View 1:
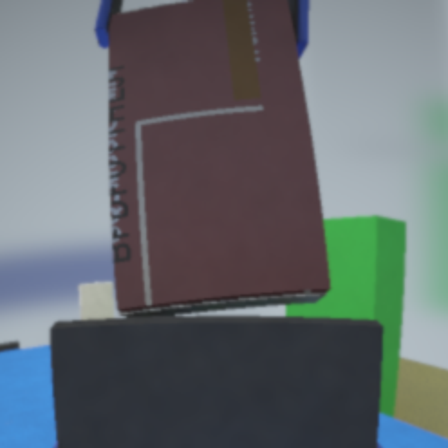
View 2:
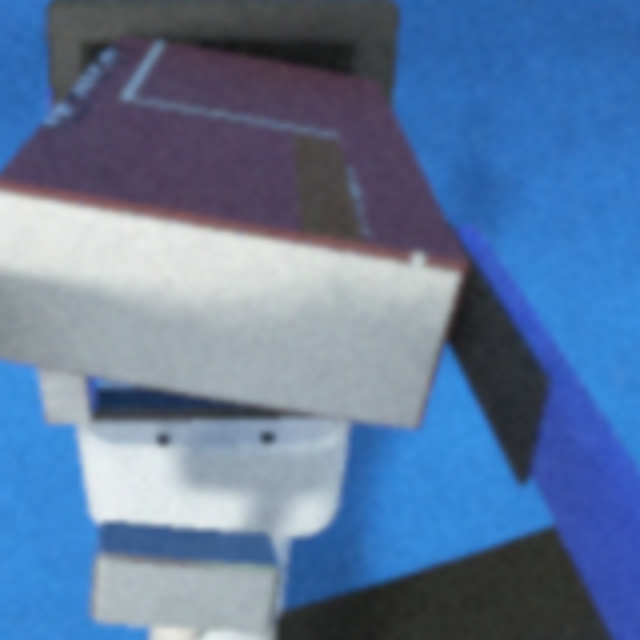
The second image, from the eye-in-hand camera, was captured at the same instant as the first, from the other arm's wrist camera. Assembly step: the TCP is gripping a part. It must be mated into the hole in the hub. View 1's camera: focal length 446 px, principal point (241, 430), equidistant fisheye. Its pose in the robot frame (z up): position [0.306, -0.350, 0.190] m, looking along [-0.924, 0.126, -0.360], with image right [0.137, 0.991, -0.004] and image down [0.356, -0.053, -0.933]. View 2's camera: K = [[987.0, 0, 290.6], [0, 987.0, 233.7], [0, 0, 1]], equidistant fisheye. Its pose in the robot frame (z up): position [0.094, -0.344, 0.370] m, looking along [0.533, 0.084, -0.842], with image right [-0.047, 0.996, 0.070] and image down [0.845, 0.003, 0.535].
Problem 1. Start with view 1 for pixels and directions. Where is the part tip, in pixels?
(225, 306)
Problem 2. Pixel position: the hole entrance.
(210, 318)
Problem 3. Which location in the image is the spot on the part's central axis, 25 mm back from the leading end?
(217, 220)
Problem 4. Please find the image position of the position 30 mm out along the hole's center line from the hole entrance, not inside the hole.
(210, 213)
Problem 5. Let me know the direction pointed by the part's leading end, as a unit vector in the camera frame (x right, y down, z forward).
[0.09, 0.98, 0.17]
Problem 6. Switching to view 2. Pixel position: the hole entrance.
(220, 101)
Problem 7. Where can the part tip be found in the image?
(240, 108)
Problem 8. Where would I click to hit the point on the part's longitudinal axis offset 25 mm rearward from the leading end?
(236, 138)
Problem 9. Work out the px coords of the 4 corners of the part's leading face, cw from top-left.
(123, 38), (374, 84), (353, 176), (109, 132)
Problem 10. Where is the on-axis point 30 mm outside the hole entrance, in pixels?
(226, 147)
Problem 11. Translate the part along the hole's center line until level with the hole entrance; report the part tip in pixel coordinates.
(239, 103)
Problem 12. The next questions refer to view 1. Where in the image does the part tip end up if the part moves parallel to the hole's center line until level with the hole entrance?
(225, 318)
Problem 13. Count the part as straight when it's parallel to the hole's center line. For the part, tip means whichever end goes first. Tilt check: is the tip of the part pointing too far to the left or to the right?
right
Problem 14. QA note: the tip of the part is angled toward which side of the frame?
Right
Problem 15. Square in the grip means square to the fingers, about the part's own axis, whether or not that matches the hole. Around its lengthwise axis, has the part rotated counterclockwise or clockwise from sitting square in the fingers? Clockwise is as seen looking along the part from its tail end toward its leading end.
clockwise
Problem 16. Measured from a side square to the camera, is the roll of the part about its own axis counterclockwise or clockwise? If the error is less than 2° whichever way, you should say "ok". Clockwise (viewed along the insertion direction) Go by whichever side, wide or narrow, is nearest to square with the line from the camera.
clockwise
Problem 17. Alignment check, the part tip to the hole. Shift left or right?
left
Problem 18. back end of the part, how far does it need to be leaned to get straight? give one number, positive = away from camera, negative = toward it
-3.5°
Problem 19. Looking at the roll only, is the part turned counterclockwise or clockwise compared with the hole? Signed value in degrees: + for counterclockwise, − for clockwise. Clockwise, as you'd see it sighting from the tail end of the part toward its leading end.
-9.3
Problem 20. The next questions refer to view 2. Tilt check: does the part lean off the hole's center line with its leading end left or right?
right
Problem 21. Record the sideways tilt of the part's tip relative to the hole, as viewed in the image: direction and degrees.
Right, 4.0°
